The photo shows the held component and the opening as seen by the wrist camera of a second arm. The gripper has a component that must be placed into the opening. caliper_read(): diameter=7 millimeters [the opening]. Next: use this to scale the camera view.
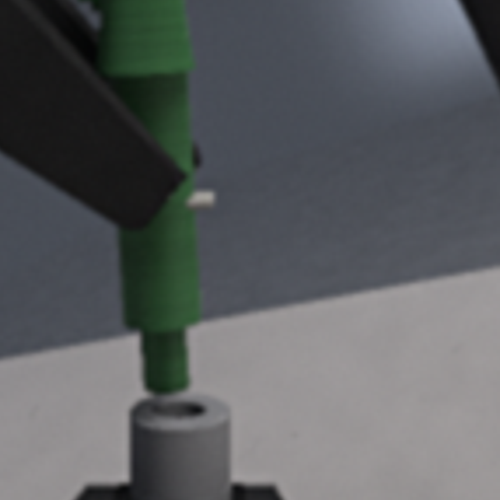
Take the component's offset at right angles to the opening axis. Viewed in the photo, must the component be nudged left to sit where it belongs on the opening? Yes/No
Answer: No
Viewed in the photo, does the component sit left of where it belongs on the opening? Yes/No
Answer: Yes
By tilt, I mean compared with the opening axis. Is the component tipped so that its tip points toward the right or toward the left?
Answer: Its tip points toward the right.
